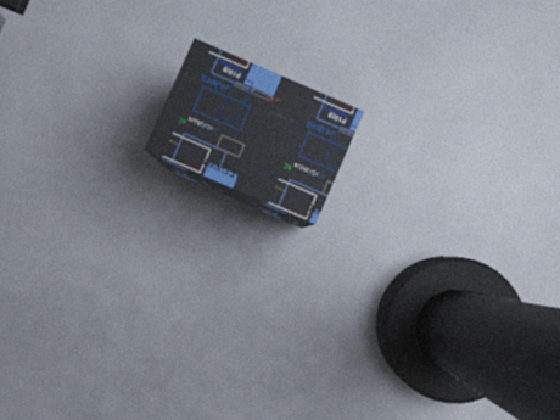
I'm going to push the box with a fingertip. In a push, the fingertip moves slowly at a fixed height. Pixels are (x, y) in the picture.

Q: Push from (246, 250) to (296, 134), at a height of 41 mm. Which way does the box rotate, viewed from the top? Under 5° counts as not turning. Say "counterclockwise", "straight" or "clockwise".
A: counterclockwise
